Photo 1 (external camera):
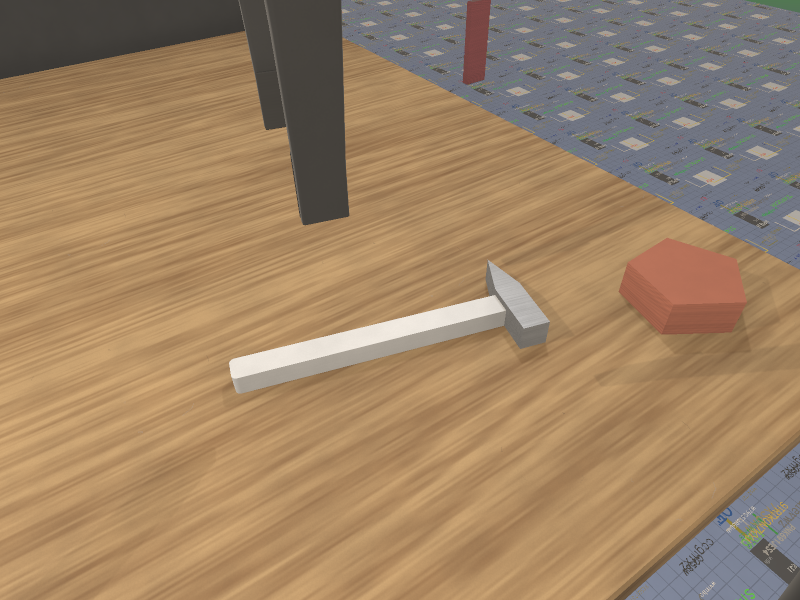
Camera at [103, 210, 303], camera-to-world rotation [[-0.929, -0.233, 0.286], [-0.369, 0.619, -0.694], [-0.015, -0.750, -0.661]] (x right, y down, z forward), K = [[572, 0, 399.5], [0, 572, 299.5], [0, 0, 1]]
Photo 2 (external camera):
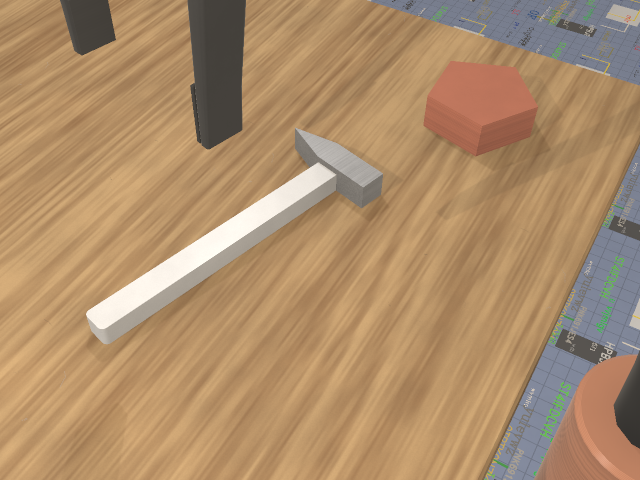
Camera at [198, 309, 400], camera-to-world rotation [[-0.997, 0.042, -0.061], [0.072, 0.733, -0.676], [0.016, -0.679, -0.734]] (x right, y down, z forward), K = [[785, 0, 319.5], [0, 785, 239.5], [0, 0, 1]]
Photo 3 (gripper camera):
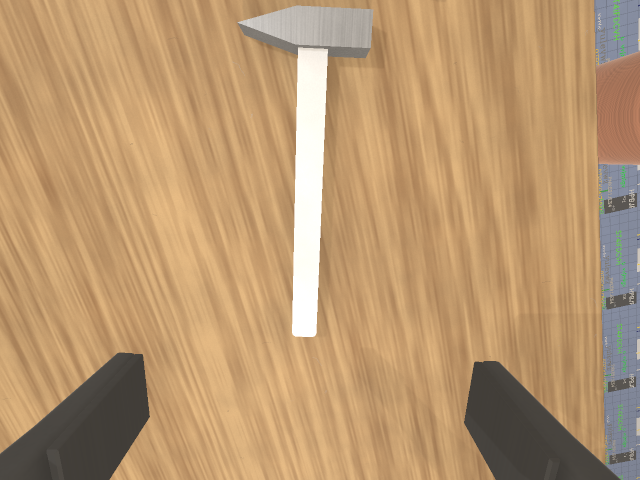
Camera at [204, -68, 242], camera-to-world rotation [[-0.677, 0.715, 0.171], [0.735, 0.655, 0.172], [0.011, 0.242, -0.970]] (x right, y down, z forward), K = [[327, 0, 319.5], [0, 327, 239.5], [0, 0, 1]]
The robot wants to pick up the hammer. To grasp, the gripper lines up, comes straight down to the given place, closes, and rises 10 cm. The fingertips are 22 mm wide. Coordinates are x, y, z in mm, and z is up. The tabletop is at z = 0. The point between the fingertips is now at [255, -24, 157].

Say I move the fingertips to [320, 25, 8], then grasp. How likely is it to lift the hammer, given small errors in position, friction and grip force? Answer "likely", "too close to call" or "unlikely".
unlikely

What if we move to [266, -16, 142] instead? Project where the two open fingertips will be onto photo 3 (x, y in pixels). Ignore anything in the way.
[170, 388] and [440, 394]

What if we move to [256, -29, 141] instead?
[157, 348] and [436, 354]

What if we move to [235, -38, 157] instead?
[147, 314] and [487, 322]
